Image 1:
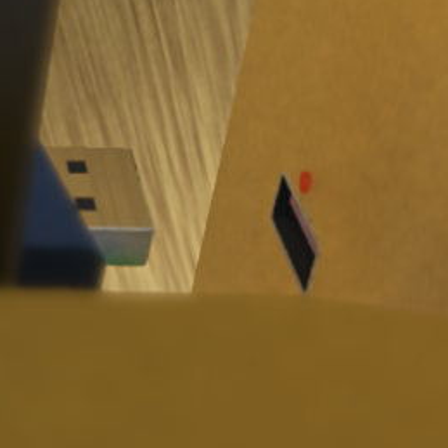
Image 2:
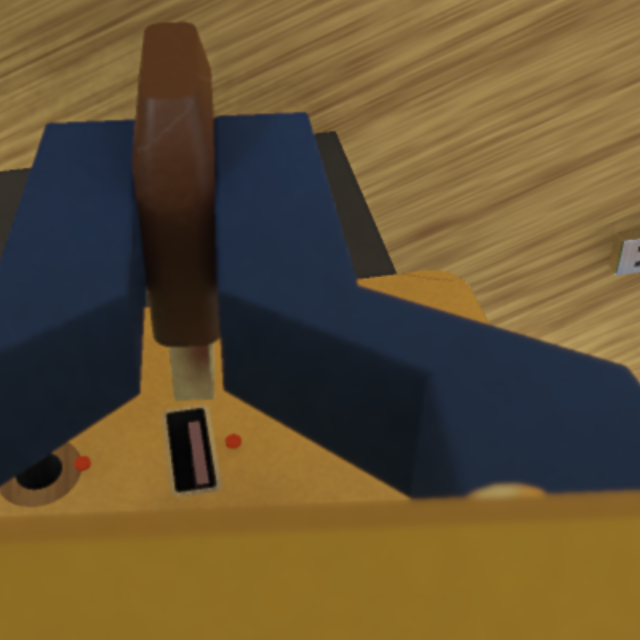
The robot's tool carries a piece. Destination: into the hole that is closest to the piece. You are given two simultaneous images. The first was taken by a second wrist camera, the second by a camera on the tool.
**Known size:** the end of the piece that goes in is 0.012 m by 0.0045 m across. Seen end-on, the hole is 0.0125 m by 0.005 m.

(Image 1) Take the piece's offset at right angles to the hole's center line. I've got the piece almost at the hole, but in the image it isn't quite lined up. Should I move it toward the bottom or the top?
bottom
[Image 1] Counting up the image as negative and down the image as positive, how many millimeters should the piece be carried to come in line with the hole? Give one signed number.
+1.6 mm
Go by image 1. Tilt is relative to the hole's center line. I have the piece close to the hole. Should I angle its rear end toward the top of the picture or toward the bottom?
Top
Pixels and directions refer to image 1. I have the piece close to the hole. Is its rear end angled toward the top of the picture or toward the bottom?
Bottom
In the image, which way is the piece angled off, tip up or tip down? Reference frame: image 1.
Tip up
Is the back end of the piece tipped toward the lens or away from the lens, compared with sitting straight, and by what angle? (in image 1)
Toward the lens, 3.4°
